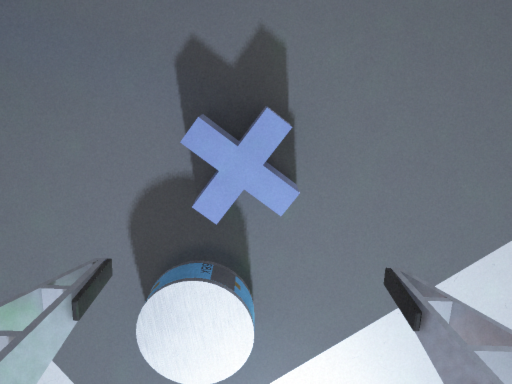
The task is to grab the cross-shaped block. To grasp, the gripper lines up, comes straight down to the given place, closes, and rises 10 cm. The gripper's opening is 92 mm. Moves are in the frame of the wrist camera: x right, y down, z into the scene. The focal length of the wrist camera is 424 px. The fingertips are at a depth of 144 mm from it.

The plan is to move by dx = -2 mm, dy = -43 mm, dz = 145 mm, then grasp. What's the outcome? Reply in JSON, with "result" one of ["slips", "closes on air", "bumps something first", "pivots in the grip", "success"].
{"result": "success"}

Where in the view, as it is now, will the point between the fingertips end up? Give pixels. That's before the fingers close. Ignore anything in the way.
[249, 168]

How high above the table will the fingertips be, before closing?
22 mm

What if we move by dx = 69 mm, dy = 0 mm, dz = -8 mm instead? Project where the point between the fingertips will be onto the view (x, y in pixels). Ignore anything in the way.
[464, 275]

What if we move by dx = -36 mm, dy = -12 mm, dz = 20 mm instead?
[157, 229]

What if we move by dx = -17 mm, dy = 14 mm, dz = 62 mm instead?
[216, 276]
